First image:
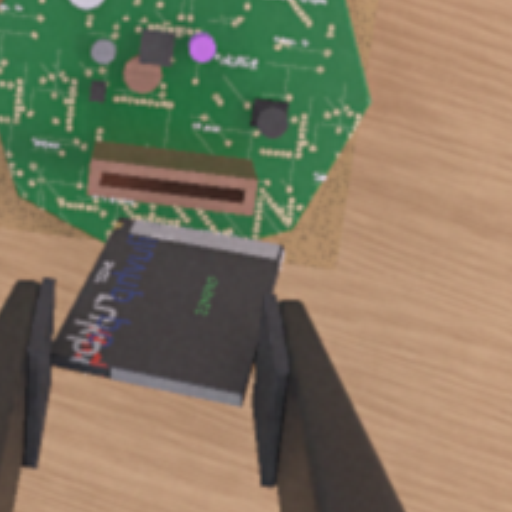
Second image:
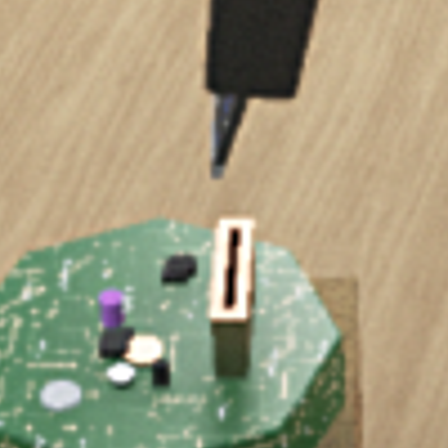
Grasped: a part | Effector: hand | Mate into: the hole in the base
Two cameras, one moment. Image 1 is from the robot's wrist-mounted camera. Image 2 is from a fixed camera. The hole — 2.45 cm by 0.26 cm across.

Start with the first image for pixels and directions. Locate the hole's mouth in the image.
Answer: [172, 187]
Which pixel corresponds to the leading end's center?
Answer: [200, 236]
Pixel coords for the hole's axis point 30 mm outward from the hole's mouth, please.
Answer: [174, 245]
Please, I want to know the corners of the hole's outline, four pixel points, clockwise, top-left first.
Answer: [100, 171], [245, 189], [243, 203], [99, 186]
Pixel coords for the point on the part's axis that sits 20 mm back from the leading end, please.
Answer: [166, 319]
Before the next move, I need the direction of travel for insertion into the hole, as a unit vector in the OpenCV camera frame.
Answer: [0.04, -0.17, 0.99]
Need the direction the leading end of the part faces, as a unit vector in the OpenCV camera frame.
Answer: [0.28, -0.40, 0.87]
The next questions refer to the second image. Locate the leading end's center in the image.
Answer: [217, 127]
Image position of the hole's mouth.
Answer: [232, 268]
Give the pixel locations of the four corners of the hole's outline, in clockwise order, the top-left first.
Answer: [228, 226], [242, 226], [235, 312], [221, 312]
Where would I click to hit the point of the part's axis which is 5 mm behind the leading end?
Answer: [223, 108]
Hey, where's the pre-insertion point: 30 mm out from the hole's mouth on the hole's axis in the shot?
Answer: [223, 132]
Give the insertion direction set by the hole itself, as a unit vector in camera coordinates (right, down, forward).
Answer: [0.04, 0.87, 0.48]
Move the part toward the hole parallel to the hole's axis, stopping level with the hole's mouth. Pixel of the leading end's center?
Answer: [225, 255]
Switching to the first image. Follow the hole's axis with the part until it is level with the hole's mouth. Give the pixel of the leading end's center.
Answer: [194, 182]
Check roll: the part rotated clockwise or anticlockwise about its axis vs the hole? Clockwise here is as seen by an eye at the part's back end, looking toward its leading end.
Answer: anticlockwise
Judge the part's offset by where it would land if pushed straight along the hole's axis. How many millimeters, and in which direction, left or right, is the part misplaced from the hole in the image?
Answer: 3.8 mm, right
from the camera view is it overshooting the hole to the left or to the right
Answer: to the right
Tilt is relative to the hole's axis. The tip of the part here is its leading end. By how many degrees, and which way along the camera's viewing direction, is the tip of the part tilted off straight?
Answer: 14° toward the camera
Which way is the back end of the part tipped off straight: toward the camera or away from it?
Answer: The back end is tipped away from the camera.
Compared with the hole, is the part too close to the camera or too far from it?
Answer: Too close
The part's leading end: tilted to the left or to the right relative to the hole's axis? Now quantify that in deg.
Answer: right, 15°
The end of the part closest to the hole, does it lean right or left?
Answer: It leans right.
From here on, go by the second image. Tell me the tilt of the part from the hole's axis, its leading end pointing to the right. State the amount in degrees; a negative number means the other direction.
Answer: -15
